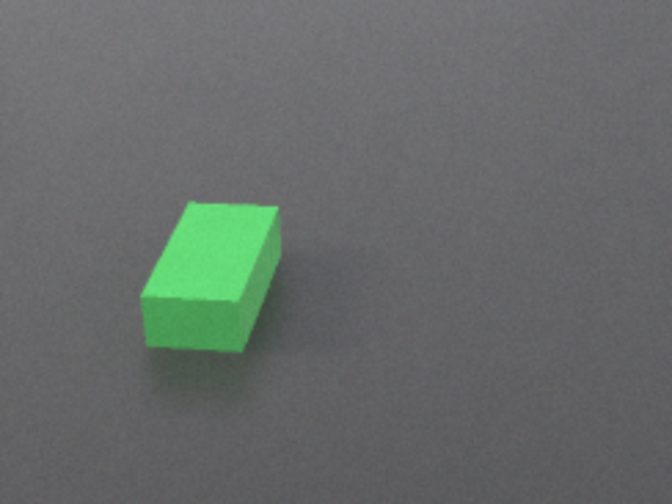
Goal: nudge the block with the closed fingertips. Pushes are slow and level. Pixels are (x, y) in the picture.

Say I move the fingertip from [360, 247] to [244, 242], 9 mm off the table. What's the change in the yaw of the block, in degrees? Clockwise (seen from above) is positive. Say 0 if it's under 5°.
-30
